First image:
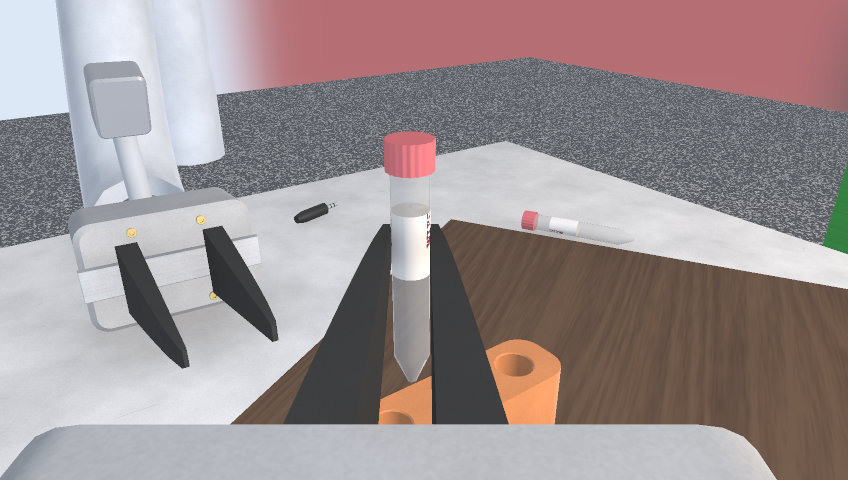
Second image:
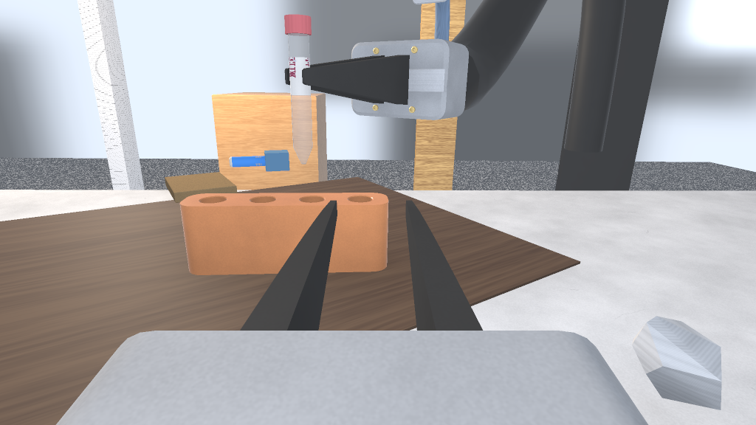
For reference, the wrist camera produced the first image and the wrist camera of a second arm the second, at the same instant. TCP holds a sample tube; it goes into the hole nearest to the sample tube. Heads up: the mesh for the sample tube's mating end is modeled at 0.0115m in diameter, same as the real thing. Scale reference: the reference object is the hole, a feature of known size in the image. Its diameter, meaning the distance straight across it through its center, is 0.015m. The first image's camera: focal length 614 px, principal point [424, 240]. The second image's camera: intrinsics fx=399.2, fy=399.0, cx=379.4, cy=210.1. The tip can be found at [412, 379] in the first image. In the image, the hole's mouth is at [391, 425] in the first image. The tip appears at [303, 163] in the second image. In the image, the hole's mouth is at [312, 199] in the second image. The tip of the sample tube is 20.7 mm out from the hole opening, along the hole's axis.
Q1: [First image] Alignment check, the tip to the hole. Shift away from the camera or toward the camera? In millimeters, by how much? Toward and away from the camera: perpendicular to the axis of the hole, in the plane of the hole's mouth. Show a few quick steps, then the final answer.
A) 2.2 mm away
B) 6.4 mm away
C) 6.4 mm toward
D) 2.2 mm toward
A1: The first image: tip at [412, 379], hole at [391, 425]
The second image: tip at [303, 163], hole at [312, 199]
Let g be the gap along the axis, d the offset away from the first image's camera, and s the offset to the right in the first image
s ≈ 7.3 mm
In the first image it looks 14.0 mm out along the axis: 0.75 g + 0.66 d - 0.01 s = 14.0
In the second image it looks 21.6 mm out along the axis: 0.96 g - 0.21 d + 0.17 s = 21.6
Solving: g = 20.7 mm, d = -2.2 mm
=> A
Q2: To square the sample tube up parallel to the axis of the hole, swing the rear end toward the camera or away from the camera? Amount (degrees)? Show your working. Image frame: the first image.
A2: If it were straight, the sample tube would be seen about 52° from end-on
It's seen about 52° from end-on
Its rear end leans 52 - 52 = 0°
=> 0°
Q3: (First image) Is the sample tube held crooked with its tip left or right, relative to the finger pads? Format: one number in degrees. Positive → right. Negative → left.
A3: 0
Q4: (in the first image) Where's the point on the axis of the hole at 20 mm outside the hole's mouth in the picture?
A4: [390, 378]
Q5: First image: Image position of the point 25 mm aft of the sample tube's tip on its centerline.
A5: [411, 314]
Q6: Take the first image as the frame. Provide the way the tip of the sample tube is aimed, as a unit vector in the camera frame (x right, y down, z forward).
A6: [0.00, 0.91, 0.42]
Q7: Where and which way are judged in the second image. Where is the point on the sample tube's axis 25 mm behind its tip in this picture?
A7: [301, 121]
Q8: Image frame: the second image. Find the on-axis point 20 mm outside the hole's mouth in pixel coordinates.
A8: [311, 166]
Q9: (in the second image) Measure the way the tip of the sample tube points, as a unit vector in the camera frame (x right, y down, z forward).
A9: [-0.02, 0.95, 0.30]
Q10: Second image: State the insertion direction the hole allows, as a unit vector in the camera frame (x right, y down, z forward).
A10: [-0.02, 0.95, 0.30]
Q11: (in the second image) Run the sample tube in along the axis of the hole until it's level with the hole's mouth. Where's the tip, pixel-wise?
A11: [305, 196]
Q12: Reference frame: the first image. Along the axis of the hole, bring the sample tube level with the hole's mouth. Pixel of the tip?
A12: [412, 428]
